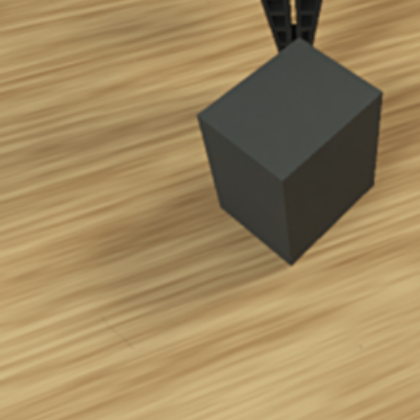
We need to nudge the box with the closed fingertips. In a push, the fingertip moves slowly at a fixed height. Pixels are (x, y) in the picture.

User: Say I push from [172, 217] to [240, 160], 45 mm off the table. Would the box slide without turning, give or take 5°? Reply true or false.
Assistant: false
